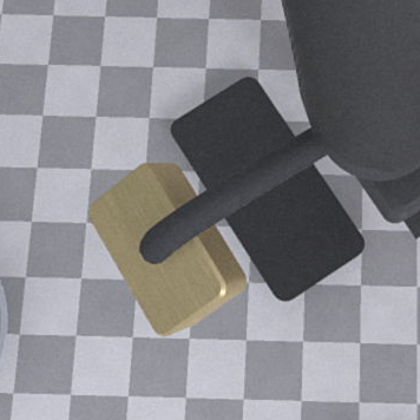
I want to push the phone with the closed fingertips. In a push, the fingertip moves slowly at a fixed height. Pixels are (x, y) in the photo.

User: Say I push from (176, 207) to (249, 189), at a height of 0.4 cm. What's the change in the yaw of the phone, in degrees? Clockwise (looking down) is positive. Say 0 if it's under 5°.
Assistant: 0
